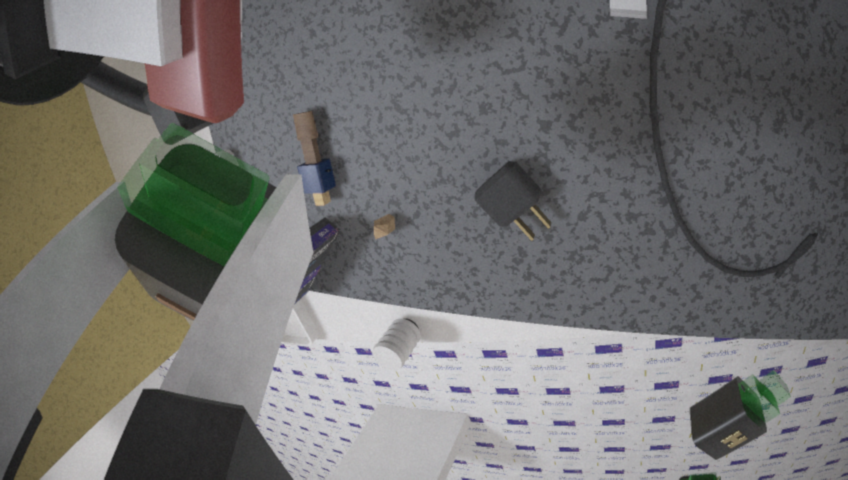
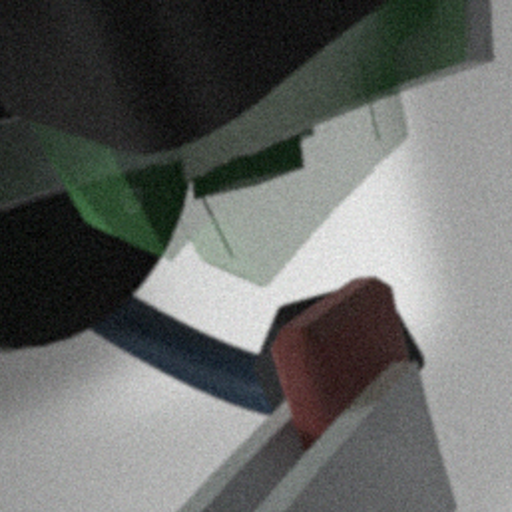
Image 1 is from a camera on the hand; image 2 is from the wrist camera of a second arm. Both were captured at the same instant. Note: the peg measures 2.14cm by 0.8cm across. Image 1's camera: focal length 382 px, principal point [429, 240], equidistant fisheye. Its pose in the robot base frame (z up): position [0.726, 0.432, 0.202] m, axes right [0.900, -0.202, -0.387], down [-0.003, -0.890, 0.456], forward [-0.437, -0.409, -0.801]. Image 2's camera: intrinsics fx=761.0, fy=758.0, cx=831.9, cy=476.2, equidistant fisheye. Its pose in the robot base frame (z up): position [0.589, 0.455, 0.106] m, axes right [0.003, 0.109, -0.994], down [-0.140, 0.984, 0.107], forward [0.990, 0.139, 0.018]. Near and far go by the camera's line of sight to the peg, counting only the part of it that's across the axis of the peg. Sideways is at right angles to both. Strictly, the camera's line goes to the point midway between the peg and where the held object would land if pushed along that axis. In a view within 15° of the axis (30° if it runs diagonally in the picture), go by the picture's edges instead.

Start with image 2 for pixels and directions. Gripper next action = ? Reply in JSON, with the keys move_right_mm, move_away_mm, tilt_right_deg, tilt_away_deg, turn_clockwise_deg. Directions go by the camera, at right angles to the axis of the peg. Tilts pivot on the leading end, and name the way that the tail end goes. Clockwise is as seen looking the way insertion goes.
{"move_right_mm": 0.6, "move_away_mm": 4.6, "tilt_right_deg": 8, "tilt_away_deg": 31, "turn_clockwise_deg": -15}

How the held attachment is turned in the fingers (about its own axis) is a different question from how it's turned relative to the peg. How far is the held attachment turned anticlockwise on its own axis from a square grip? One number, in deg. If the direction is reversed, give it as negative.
15.9
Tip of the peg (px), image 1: [194, 110]
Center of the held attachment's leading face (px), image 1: [203, 169]
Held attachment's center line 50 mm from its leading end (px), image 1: [207, 251]
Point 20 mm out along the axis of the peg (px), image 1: [212, 204]
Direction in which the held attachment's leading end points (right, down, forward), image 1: [0.50, -0.35, -0.80]
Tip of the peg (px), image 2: [331, 300]
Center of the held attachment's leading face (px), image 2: [305, 193]
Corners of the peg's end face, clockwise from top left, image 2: [279, 329], [353, 277], [377, 275], [305, 326]
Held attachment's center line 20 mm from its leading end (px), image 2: [257, 46]
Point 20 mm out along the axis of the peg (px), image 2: [301, 140]
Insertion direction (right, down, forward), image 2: [-0.02, 0.84, 0.54]
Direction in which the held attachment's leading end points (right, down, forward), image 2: [-0.22, 0.45, 0.87]
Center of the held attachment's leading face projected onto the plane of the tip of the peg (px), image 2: [329, 310]
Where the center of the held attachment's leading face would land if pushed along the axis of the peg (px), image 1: [192, 101]
